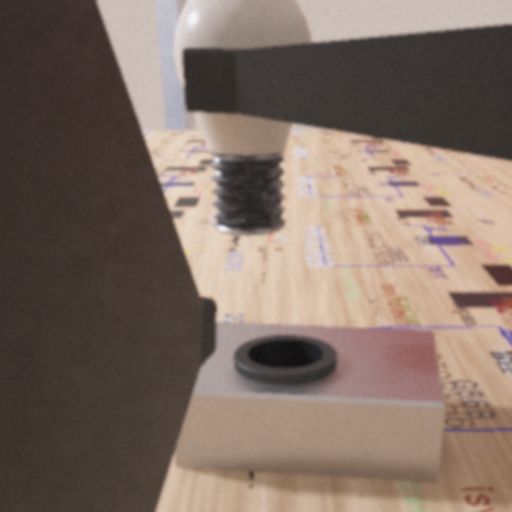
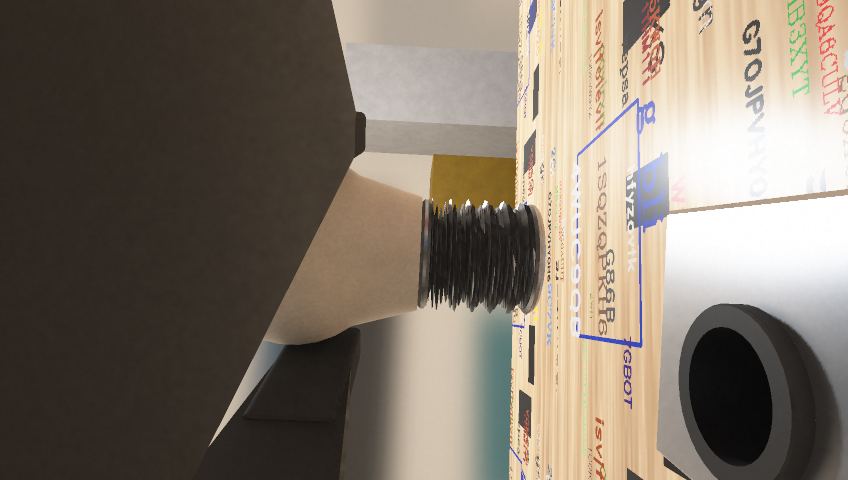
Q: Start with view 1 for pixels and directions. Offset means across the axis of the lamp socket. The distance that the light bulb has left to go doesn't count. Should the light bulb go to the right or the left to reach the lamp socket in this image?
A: The right

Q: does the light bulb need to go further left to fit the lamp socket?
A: no

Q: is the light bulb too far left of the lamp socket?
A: yes

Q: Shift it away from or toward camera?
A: Toward

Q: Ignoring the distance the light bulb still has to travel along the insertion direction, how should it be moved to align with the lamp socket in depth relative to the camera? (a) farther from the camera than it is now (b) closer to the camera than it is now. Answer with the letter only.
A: b
